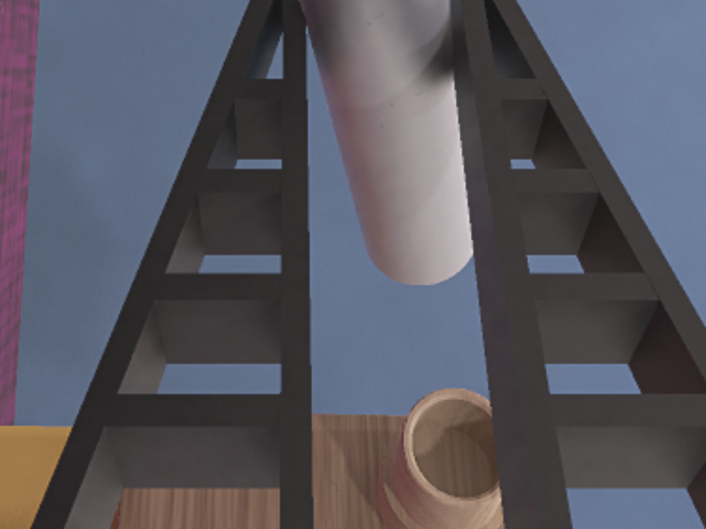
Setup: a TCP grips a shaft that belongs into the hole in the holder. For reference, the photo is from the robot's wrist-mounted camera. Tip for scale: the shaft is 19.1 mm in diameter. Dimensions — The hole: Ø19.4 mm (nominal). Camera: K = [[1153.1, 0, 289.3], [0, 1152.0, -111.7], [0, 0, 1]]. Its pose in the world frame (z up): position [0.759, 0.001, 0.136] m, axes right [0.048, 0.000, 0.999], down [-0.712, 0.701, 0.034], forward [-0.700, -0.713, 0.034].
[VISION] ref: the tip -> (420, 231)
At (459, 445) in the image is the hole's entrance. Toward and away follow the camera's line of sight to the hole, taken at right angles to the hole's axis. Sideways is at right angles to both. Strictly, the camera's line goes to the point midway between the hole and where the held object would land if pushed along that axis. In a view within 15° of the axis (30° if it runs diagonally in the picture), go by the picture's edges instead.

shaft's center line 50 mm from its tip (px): (384, 50)
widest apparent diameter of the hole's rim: 103 px
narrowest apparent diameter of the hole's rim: 90 px
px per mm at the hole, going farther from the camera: 4.9
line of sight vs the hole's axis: 22°
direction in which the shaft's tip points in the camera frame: [0.17, 0.70, 0.69]
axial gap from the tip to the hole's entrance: 68 mm
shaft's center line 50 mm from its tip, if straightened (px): (466, 47)
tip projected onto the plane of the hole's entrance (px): (378, 396)

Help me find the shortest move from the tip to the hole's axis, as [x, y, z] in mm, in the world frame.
[0.0, 9.6, 16.1]

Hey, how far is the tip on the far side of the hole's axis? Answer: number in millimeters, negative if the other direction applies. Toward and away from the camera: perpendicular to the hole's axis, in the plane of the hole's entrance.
3

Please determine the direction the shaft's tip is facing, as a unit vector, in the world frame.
[-0.98, 0.00, 0.22]

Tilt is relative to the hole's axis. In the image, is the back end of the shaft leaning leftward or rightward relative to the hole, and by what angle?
Leftward, 12°

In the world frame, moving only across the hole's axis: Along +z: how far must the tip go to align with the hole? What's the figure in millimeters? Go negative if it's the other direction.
16

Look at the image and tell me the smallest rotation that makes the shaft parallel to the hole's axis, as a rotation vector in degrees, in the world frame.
[0, -13, 0]
